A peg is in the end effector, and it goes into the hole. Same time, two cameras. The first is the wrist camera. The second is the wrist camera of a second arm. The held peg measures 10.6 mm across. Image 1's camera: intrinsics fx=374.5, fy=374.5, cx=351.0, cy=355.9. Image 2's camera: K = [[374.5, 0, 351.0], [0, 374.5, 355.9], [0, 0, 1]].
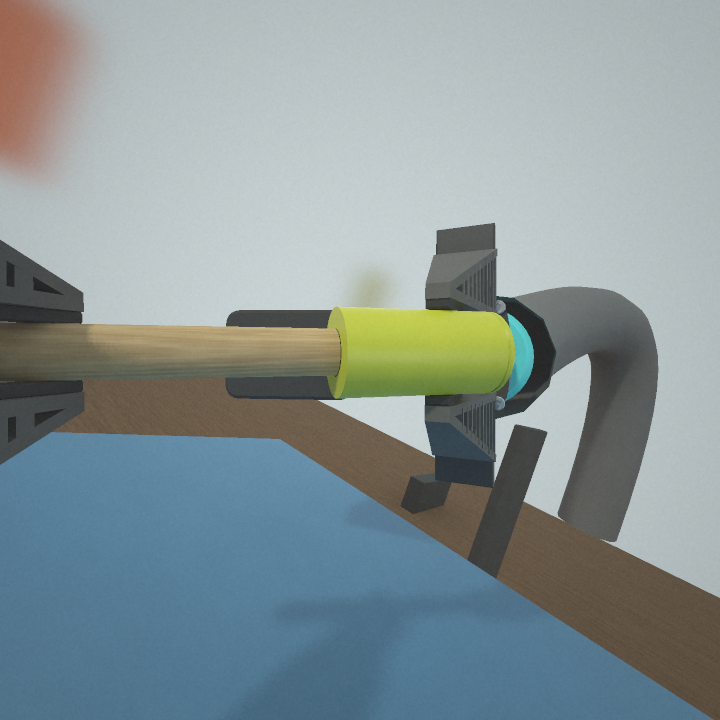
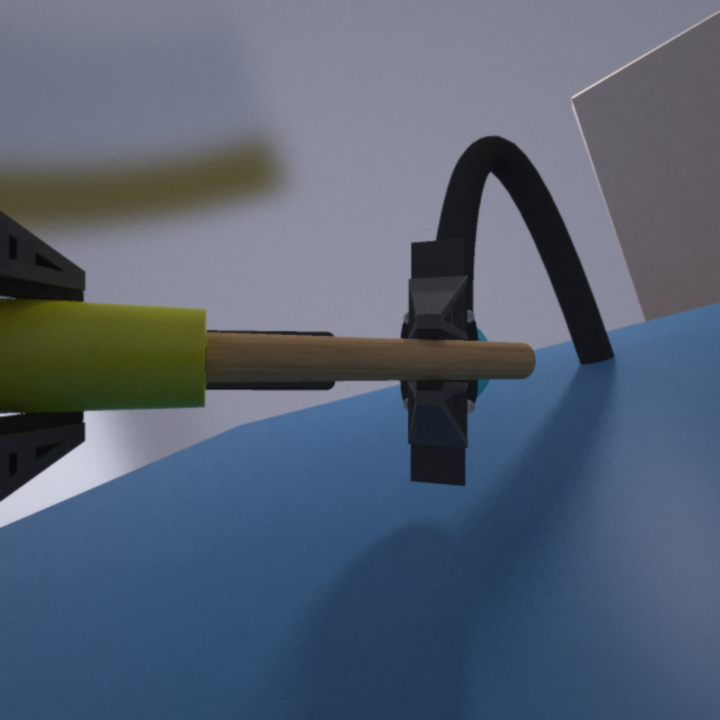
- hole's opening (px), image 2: (205, 358)
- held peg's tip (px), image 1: (334, 352)
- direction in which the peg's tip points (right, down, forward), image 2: [-0.94, -0.01, -0.35]
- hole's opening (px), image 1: (335, 352)
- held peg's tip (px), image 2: (206, 357)
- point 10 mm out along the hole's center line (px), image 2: (254, 358)
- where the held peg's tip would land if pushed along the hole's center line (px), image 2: (205, 357)
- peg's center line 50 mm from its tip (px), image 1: (74, 351)
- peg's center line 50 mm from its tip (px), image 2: (415, 359)
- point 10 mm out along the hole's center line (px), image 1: (290, 352)
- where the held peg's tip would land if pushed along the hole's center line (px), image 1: (335, 352)
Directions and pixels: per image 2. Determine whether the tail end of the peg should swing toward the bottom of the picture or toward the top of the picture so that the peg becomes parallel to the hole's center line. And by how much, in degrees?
0 deg
